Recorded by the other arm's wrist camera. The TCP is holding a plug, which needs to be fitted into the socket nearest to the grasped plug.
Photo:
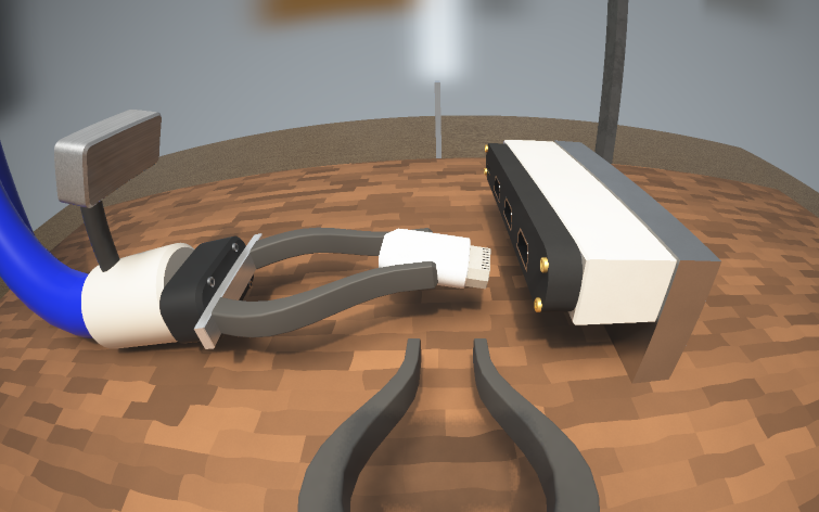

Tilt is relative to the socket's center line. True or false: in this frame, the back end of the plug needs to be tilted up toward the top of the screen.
False

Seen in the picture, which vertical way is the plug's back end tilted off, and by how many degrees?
Up, 10°

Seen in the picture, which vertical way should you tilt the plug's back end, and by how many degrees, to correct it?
Down, 10°

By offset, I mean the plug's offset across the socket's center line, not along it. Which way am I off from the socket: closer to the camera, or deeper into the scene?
Deeper into the scene.

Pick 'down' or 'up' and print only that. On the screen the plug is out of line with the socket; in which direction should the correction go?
up

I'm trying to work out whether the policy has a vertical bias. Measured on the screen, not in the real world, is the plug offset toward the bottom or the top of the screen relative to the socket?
Bottom
